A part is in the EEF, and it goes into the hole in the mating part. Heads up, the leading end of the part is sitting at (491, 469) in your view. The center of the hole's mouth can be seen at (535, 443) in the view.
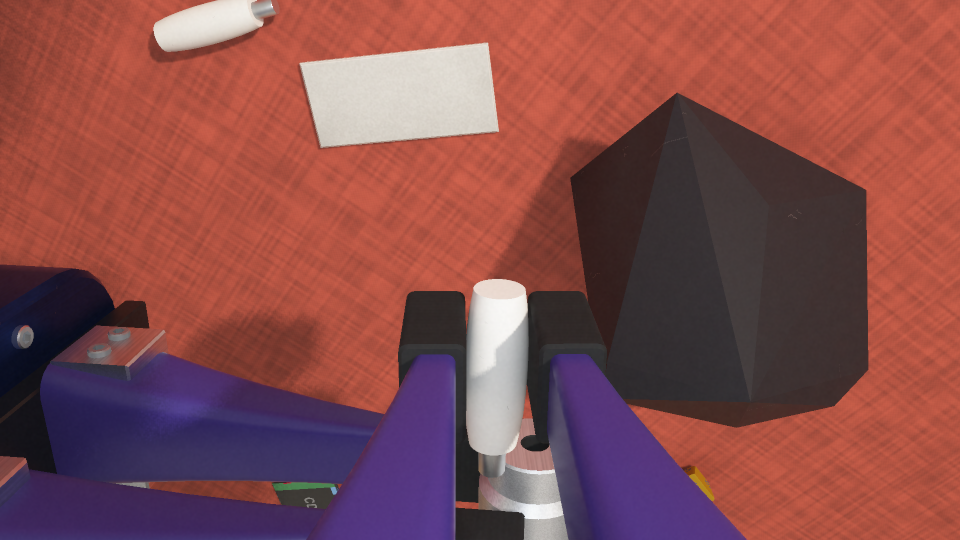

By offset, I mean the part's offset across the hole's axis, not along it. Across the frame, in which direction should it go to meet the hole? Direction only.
right
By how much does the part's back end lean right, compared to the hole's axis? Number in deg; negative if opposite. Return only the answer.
1
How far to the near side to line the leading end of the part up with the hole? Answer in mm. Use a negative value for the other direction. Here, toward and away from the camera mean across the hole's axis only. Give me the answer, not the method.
-9
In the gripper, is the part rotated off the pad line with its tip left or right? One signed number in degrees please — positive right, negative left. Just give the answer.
-1
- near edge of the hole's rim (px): (535, 450)
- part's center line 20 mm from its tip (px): (496, 365)
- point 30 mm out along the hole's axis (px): (543, 288)
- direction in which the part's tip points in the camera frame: [-0.03, 0.93, 0.37]
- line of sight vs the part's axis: 54°
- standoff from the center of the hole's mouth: 0 mm
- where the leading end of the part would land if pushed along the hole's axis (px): (491, 470)
